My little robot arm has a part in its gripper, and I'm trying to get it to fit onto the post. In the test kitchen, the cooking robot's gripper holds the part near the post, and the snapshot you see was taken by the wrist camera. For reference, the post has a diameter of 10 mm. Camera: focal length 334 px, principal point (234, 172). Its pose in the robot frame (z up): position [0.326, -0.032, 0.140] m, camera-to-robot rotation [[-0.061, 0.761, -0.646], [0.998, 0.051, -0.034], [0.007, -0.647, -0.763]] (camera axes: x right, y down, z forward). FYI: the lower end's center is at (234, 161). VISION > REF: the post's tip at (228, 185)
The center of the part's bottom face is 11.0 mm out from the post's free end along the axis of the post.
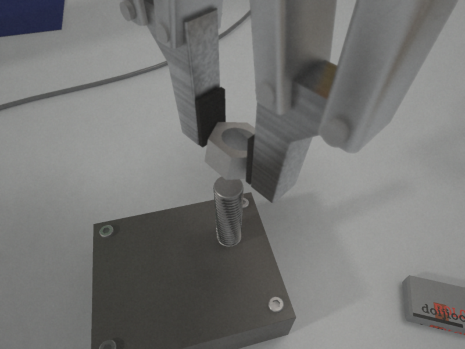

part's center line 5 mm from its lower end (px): (237, 148)
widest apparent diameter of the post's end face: 29 px
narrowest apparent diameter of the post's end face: 23 px
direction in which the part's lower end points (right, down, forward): [-0.19, 0.72, 0.66]
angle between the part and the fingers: 13 degrees
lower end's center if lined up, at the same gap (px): (228, 163)

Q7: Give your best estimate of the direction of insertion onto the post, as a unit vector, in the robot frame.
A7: [0.00, 0.00, -1.00]

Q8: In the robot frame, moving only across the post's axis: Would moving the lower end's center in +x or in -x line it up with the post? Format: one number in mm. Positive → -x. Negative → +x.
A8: -0.9

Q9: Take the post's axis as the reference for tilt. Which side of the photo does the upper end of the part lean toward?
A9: The right.

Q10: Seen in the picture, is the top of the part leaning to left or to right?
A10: right

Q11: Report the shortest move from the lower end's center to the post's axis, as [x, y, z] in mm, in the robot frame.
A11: [0.9, -1.7, 0.0]

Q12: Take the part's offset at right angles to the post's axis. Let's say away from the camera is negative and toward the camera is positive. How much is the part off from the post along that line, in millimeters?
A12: -0.7 mm

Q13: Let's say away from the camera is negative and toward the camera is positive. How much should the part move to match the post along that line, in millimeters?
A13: +0.7 mm

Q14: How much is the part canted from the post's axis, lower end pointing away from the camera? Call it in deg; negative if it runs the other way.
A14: -7
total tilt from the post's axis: 13 degrees
